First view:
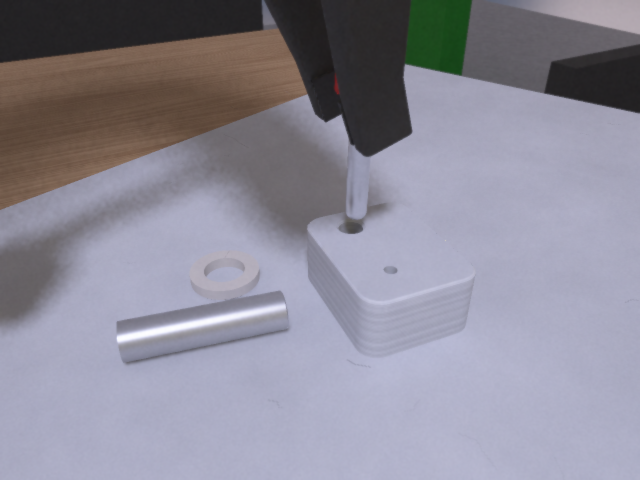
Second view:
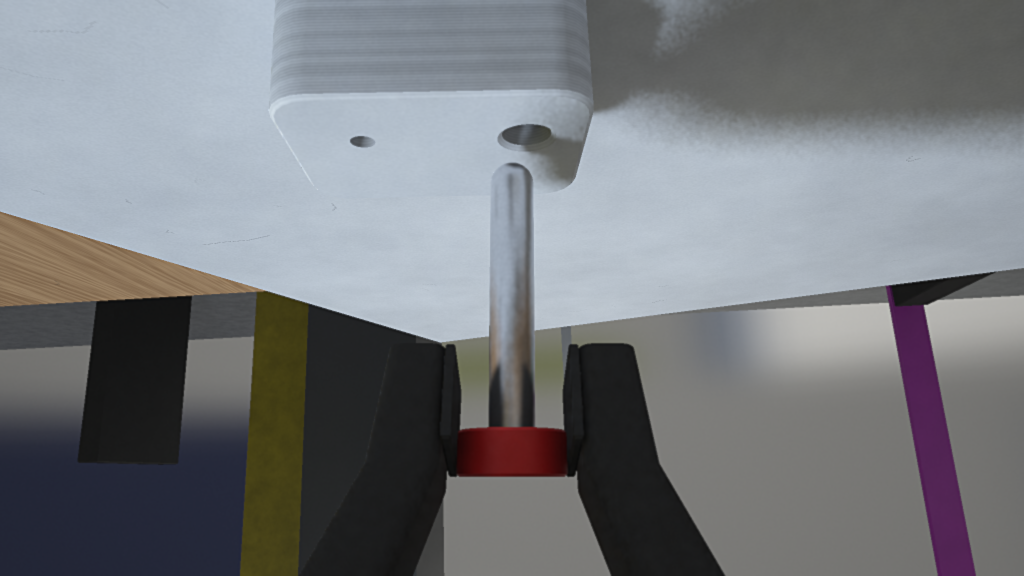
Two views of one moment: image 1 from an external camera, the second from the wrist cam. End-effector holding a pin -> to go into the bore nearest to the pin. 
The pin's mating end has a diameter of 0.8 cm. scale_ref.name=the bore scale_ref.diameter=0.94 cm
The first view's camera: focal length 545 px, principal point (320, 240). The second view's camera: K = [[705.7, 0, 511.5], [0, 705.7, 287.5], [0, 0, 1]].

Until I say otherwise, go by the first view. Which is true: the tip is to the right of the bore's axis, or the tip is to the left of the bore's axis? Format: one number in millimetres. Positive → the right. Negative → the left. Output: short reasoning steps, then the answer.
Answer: Tip at (355, 218), bore at (350, 226)
Gap along the axis ≈ 5.2 mm
Pushed straight in, it lands at (355, 229)
Its miss has a component of 4.4 px to the right
Scale that way ≈ 2.61 px/mm
Offset = 4.4 / 2.61 = 1.7 mm
Answer: 1.7

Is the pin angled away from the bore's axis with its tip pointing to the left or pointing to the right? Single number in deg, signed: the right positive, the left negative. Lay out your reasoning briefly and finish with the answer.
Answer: Tip at (355, 218)
20 mm back along its center line: (358, 170)
If it were straight, that would be at (357, 169)
The difference has a component of 1.0 px to the right
At about 2.82 px/mm, that's 1.0 / 2.82 = 0.4 mm
Its back end leans asin(0.4 / 20) = 1° that way, so its tip points to the left
Answer: -1

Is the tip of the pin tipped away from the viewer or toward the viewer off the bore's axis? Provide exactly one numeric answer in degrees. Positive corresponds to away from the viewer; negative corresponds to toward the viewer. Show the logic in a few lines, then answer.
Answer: If it were straight, the pin would be seen about 59° from end-on
It's seen about 57° from end-on
Its back end leans 59 - 57 = 2° toward the viewer, so its tip points away from the viewer
Answer: 2

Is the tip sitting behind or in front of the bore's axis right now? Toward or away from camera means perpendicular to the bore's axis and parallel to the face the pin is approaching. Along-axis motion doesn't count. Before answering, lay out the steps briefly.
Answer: The first view: tip at (355, 218), bore at (350, 226)
The second view: tip at (511, 164), bore at (526, 138)
Let g be the gap along the axis, d the offset away from the first view's camera, and s the offset to the right in the first view
s ≈ 1.7 mm
In the first view it looks 3.1 mm out along the axis: 0.85 g + 0.53 d = 3.1
In the second view it looks -3.0 mm across the axis (right is positive): 0.86 d - 0.52 s = -3.0
Solving: g = 5.2 mm, d = -2.5 mm
Answer: In front

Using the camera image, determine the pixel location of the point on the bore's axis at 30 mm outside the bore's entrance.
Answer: (353, 154)

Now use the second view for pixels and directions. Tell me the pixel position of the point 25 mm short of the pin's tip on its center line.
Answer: (511, 293)

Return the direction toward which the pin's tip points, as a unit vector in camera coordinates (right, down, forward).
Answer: [0.00, -0.97, 0.26]

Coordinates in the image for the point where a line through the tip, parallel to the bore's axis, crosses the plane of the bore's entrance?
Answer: (510, 139)
